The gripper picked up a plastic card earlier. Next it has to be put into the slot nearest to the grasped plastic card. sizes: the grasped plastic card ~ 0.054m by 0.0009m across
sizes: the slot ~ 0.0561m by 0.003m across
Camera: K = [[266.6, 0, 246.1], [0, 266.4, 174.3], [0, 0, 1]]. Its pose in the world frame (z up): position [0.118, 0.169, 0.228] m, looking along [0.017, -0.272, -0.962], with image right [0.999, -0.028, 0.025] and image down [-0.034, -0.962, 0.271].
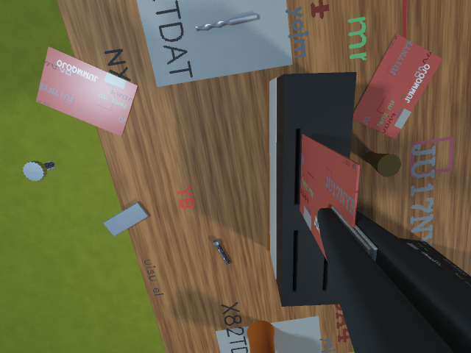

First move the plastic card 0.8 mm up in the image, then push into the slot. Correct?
Yes. It's already straight, so go ahead.
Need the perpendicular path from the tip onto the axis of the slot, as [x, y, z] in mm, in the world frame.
[0.0, 0.8, 0.0]
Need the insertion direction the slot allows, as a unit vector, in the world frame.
[0.00, 0.00, -1.00]
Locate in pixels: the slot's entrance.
x=297, y=168
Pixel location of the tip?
x=301, y=173
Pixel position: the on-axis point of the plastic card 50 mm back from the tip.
x=323, y=200
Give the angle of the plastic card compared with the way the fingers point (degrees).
1 deg
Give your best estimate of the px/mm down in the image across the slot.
1.3
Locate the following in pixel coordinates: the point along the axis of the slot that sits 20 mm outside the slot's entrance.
x=304, y=175
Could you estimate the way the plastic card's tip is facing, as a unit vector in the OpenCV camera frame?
[-0.02, -0.27, 0.96]
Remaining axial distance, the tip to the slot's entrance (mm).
12.4 mm
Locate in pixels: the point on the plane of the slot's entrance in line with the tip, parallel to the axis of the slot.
x=297, y=169
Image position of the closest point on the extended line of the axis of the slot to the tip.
x=301, y=172
